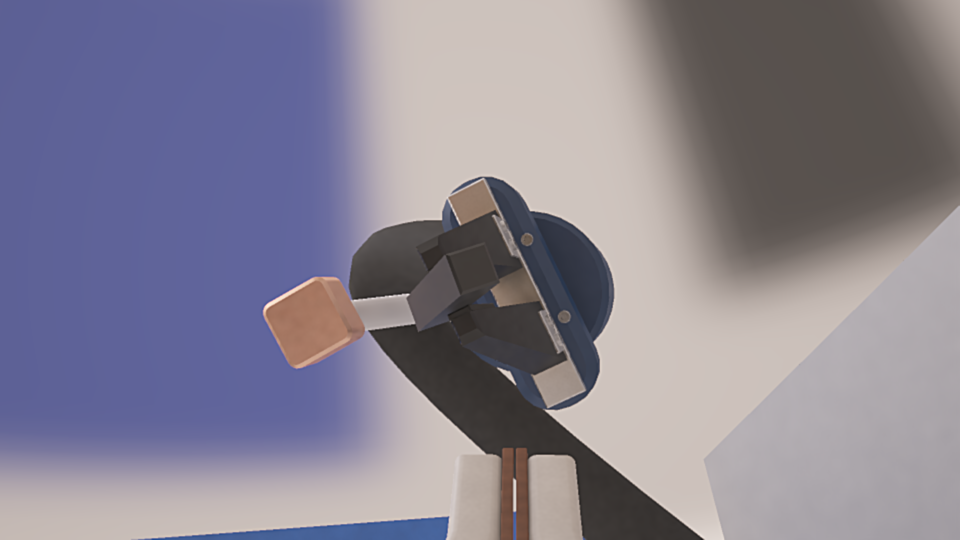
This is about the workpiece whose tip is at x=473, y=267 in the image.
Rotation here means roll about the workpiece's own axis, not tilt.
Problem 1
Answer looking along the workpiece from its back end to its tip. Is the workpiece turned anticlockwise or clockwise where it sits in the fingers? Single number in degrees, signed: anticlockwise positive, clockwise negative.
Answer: 4.9
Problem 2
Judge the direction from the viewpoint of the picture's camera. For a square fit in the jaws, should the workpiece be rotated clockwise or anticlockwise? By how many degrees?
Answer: 4.9 degrees anticlockwise
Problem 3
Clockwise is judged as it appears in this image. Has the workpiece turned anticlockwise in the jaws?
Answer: no
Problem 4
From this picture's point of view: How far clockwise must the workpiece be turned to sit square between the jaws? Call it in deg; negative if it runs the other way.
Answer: -4.9
